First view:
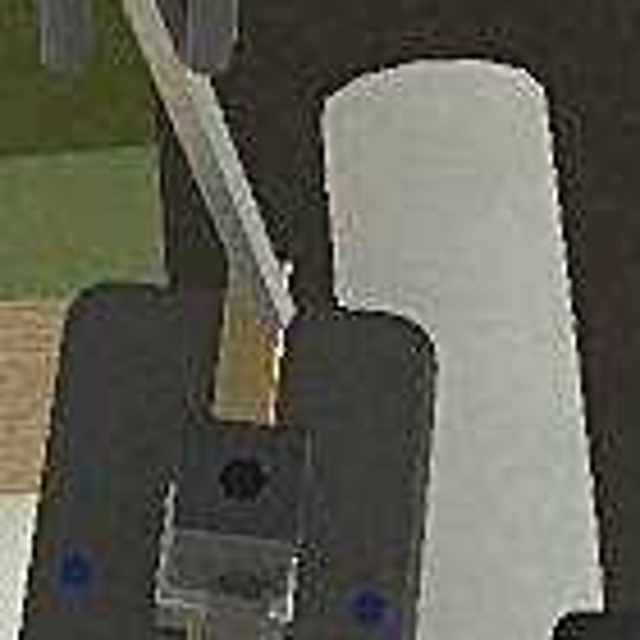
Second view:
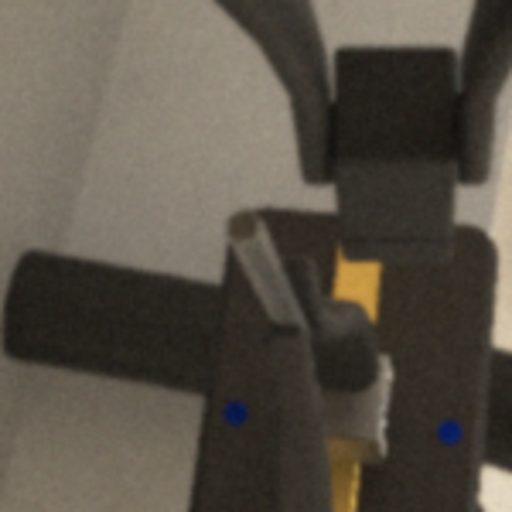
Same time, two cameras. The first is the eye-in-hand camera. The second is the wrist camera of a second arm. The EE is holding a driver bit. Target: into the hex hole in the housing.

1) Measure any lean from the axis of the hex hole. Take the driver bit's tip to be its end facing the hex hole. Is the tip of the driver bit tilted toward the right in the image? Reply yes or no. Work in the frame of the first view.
yes
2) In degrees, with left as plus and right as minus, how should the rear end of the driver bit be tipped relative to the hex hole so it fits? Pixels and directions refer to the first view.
-11°
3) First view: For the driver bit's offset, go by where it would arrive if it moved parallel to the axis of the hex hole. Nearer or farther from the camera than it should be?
farther
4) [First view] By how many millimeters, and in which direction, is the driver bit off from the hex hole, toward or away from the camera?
15.6 mm away from the camera
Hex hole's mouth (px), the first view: [242, 479]
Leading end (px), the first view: [274, 312]
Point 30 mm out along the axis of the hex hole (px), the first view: [260, 383]
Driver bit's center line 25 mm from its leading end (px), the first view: [233, 210]
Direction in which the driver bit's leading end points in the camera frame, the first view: [0.18, 0.38, 0.90]
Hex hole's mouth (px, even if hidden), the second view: [397, 210]
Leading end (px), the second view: [243, 226]
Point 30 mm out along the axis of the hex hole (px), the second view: [399, 311]
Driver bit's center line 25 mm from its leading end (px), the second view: [264, 270]
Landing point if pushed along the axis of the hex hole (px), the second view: [242, 221]
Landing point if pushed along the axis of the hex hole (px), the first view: [273, 316]
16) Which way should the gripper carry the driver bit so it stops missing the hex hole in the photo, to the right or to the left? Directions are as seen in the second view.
It should carry it to the right.
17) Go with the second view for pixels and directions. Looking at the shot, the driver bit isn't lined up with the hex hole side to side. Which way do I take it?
Right
